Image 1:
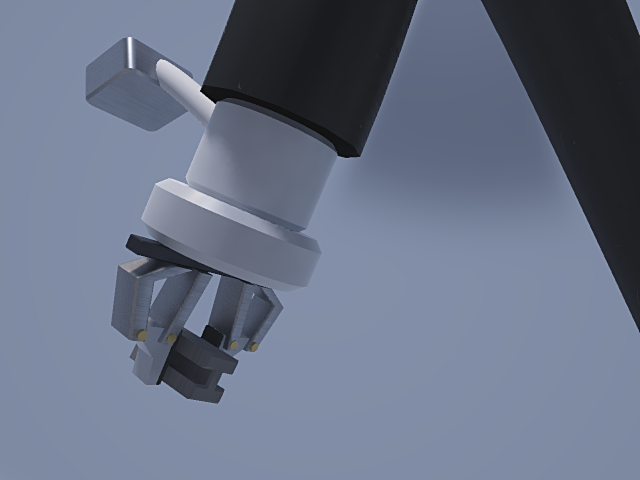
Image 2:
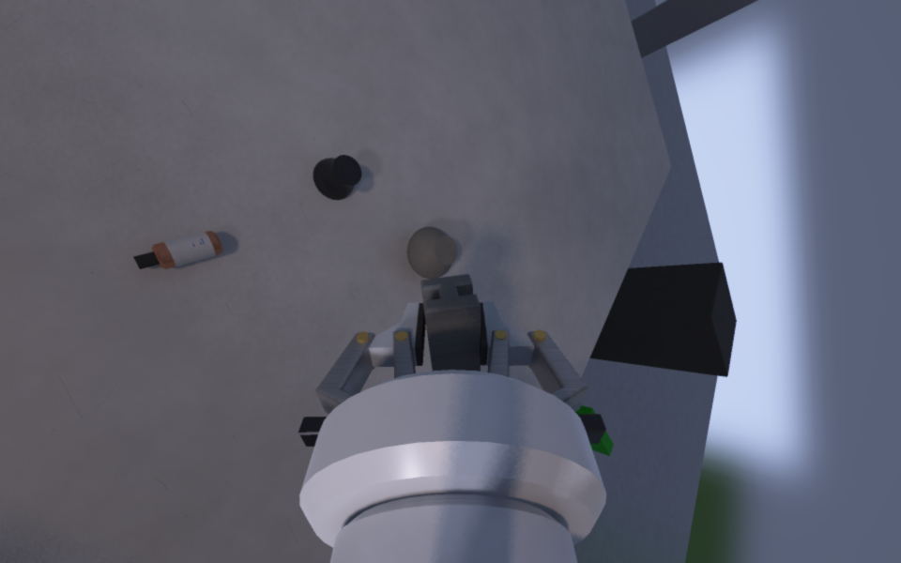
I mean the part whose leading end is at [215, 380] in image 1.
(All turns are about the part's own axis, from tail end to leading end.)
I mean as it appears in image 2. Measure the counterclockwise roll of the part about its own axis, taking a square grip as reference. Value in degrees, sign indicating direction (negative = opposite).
8
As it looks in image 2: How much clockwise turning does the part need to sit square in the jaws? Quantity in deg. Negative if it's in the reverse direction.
8
